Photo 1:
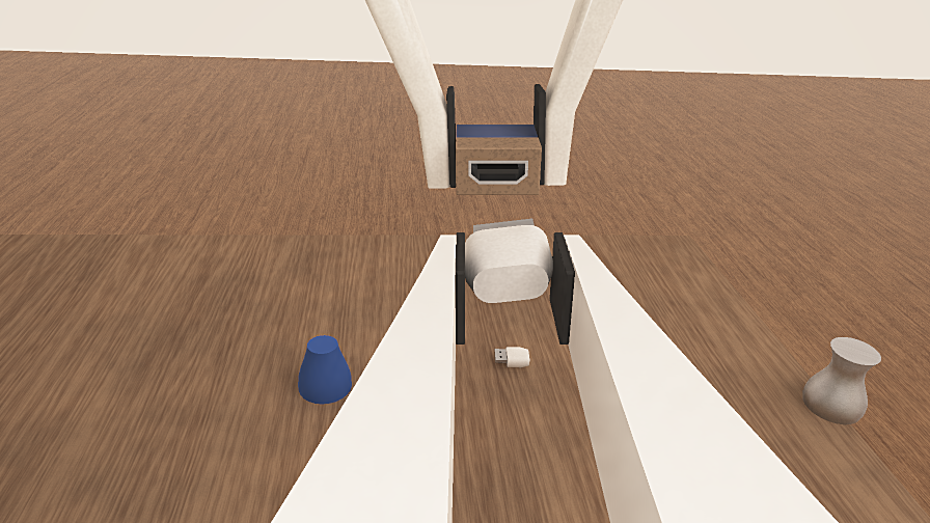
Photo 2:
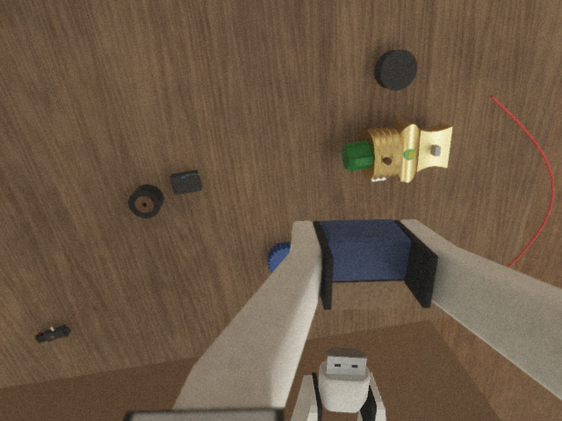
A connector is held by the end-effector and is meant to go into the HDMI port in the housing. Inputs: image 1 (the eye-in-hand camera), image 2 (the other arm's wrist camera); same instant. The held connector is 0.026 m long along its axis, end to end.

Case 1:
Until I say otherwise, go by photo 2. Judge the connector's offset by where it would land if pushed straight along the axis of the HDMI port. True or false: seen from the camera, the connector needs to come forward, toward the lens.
True

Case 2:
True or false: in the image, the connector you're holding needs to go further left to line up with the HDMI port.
False
